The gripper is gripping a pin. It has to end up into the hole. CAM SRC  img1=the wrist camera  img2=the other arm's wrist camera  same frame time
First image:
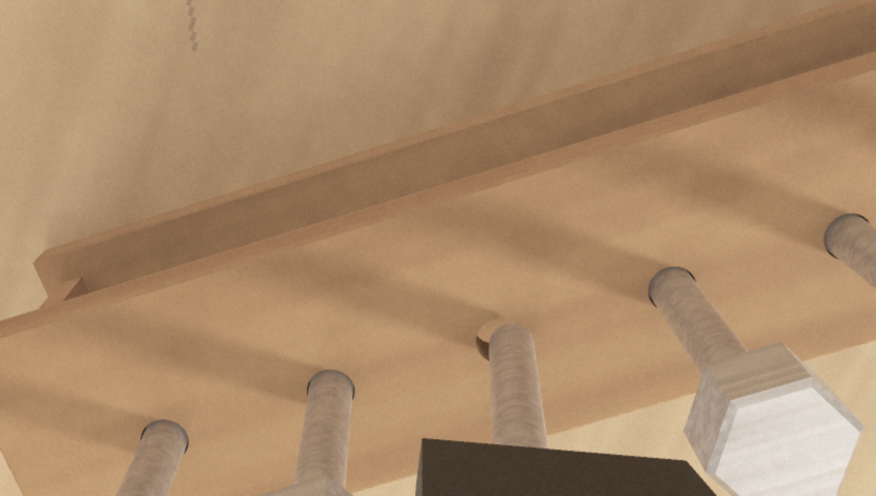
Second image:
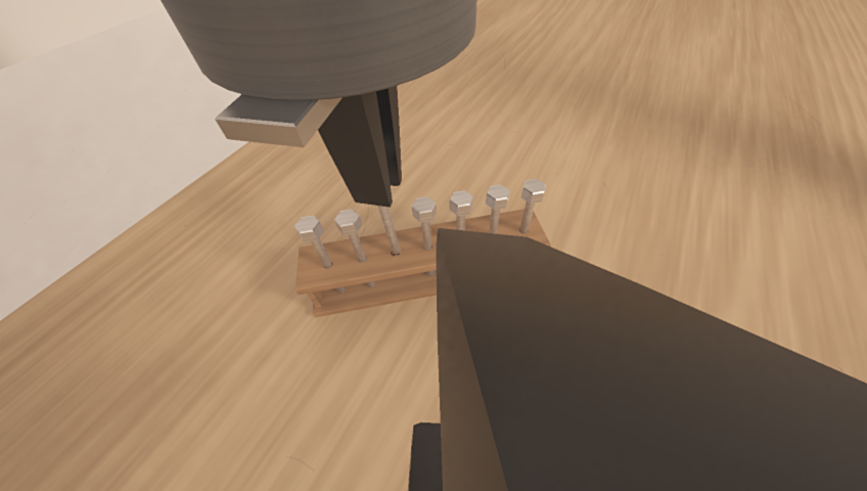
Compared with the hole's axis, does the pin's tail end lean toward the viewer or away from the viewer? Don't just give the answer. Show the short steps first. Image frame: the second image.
Leading end at (396, 250)
20 mm back along its center line: (388, 224)
If it were straight, that would be at (391, 226)
The difference has a component of 2.1 px away from the viewer
At about 1.5 px/mm, that's 2.1 / 1.5 = 1.4 mm
Its tail end leans asin(1.4 / 20) = 4° that way, so its leading end points toward the viewer
Answer: away
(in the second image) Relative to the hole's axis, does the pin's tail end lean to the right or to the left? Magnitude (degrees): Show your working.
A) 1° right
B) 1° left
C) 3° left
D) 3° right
Leading end at (396, 250)
20 mm back along its center line: (388, 224)
If it were straight, that would be at (391, 226)
The difference has a component of 2.3 px to the left
At about 2.04 px/mm, that's 2.3 / 2.04 = 1.1 mm
Its tail end leans asin(1.1 / 20) = 3° that way, so its leading end points to the right
Answer: C
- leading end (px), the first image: (511, 344)
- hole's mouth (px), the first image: (500, 340)
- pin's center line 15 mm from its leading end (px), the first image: (516, 407)
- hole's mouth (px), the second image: (395, 253)
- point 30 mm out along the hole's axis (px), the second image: (386, 214)
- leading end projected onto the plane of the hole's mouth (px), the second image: (397, 252)
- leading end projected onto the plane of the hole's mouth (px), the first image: (509, 338)
